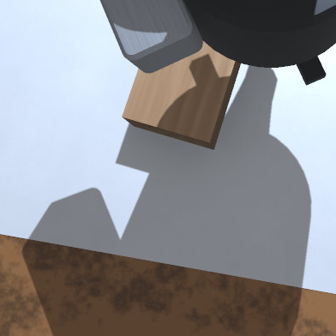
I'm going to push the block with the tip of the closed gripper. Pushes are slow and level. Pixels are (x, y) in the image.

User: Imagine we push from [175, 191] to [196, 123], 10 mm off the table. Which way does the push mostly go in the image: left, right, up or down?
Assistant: up

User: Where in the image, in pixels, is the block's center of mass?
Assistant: [185, 85]

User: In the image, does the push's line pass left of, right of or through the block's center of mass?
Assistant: Right of it

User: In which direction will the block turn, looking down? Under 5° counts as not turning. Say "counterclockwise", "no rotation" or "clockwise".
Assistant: counterclockwise
